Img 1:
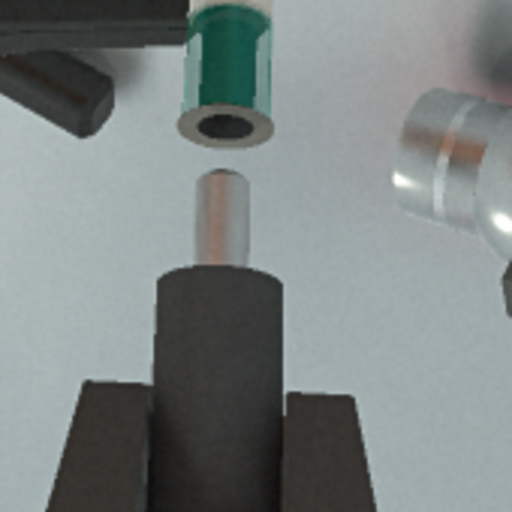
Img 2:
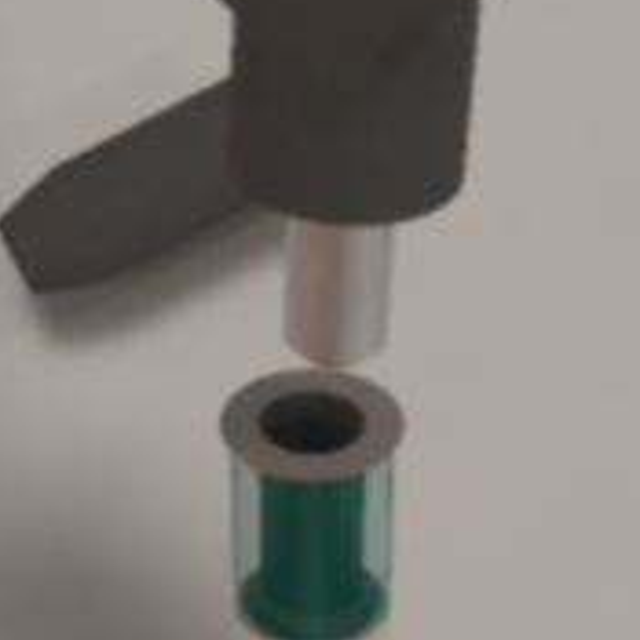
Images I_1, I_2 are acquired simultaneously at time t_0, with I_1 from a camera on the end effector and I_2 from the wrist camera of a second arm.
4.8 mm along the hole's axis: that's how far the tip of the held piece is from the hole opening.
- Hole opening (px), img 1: (225, 127)
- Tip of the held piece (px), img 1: (222, 176)
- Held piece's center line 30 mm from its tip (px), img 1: (214, 498)
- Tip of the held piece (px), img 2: (333, 347)
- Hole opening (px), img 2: (312, 423)
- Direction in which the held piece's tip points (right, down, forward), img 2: [-0.05, 0.89, 0.44]
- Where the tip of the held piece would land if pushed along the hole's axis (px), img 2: (333, 422)
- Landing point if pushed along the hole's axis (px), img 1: (224, 132)
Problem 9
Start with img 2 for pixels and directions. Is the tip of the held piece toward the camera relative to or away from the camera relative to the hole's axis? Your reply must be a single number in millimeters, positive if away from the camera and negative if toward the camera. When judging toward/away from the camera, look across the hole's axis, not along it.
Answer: +0.1
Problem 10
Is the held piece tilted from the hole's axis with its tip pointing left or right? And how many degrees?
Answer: Left, 3°
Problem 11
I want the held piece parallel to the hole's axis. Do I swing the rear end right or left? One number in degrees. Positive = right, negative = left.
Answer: -3
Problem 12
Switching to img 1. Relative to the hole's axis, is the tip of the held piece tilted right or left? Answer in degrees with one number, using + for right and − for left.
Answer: -1
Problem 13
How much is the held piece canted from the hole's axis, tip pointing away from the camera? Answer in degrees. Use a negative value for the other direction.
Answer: -3
